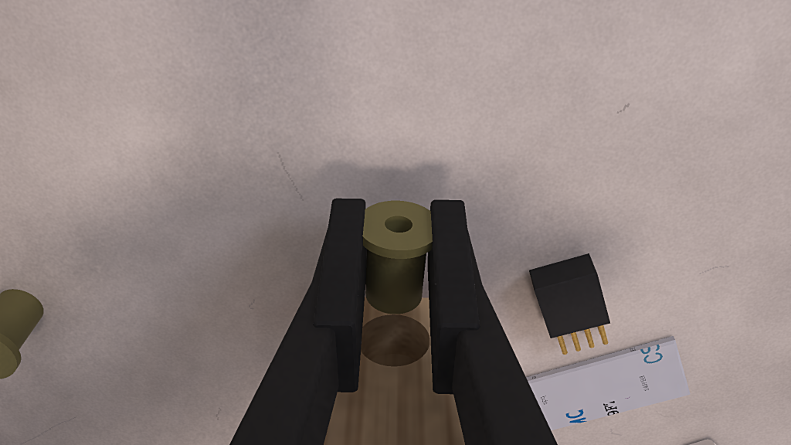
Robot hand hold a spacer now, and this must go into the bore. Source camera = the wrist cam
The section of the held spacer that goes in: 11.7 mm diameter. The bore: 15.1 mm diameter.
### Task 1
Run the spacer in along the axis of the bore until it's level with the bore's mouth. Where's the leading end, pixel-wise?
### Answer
[393, 322]

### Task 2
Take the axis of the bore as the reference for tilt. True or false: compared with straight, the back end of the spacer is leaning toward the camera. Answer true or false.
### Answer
true

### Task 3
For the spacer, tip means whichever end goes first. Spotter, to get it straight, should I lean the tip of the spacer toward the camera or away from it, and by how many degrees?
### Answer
Toward the camera, 2.3°

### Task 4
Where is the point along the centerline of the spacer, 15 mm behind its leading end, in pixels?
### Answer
[397, 236]

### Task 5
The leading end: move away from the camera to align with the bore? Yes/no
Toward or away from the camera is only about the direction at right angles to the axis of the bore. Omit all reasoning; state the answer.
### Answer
No

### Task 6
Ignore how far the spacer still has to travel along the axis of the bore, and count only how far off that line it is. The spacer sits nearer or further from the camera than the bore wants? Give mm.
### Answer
Further, 4.9 mm.

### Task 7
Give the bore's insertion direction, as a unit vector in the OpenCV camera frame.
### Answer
[-0.01, 0.83, 0.56]

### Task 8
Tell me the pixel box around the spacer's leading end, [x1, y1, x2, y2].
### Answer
[365, 275, 421, 314]

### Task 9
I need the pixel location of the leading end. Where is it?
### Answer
[393, 294]

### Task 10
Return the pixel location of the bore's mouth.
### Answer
[393, 339]

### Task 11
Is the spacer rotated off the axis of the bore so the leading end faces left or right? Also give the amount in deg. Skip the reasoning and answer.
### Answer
Left, 2.4 degrees

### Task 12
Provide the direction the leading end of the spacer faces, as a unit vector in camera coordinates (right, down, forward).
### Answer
[-0.05, 0.81, 0.59]
